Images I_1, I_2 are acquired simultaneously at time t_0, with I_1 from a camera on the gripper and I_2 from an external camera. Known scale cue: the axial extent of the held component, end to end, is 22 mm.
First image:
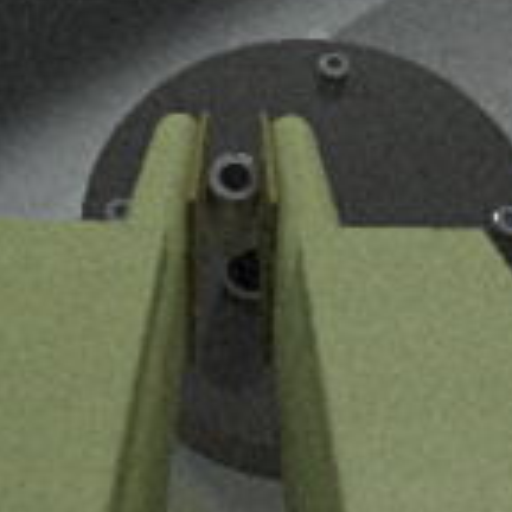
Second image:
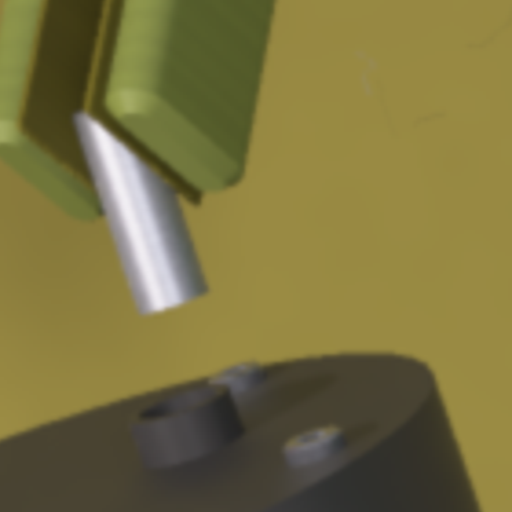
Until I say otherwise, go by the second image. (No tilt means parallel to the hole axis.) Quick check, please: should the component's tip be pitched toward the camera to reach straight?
No
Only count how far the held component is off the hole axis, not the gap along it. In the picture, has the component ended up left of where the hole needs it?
No
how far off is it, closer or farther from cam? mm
closer, 2.8 mm
